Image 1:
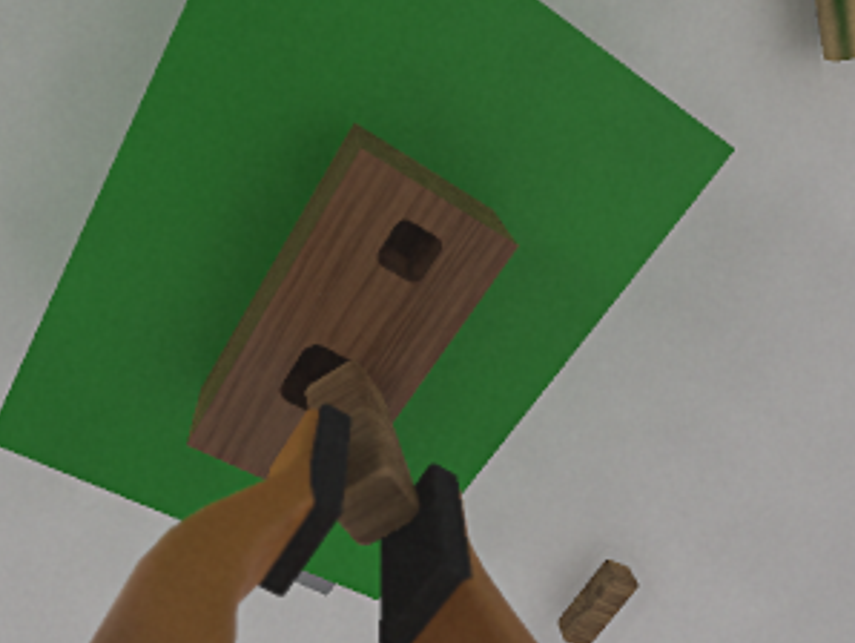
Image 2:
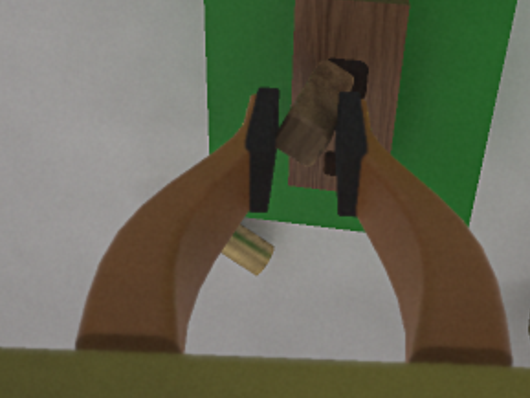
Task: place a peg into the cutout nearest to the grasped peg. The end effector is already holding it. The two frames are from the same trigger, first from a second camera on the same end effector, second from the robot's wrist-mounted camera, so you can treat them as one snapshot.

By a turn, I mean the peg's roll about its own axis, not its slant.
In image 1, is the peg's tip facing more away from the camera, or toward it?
away
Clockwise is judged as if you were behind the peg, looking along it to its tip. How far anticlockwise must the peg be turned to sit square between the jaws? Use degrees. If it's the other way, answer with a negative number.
27.3
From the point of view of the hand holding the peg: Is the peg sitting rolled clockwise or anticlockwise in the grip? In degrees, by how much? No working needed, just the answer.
clockwise, 27.3°
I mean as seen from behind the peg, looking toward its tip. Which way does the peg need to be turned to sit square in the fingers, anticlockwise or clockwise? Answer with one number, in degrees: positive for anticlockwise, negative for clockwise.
27.3
